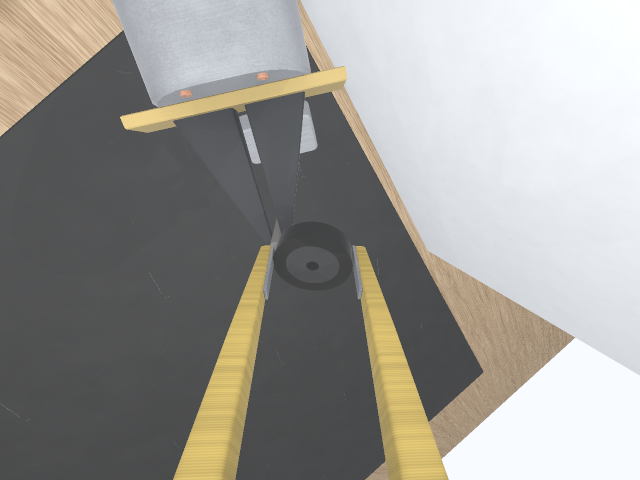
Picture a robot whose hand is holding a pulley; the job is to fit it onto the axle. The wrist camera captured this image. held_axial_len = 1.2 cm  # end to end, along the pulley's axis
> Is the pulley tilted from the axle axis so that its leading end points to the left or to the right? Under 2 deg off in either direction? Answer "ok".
Right
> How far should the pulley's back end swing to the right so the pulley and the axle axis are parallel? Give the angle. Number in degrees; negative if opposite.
+5.8
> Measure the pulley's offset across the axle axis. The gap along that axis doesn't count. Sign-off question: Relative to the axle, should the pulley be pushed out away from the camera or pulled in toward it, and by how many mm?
Out away from the camera, 3 mm
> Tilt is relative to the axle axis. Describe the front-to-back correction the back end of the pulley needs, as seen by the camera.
Leaning toward the camera
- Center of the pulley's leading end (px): (314, 250)
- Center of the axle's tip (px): (275, 246)
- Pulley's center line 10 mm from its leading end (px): (312, 263)
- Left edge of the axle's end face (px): (269, 246)
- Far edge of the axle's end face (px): (275, 251)
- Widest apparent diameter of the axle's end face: 10 px
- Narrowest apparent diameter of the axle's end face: 9 px
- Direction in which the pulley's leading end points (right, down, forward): [0.06, -0.69, 0.72]
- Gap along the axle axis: 7 mm
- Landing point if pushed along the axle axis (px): (314, 244)
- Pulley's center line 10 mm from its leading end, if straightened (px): (315, 259)
